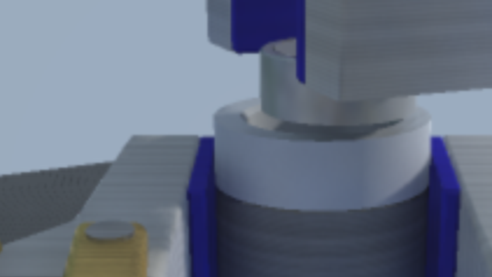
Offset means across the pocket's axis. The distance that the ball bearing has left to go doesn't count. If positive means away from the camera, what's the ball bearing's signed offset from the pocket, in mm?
-4 mm
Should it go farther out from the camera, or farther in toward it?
Farther out from the camera, 4 mm.
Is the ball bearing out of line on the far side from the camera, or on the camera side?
On the camera side, 4 mm.
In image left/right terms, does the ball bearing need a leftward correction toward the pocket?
Yes
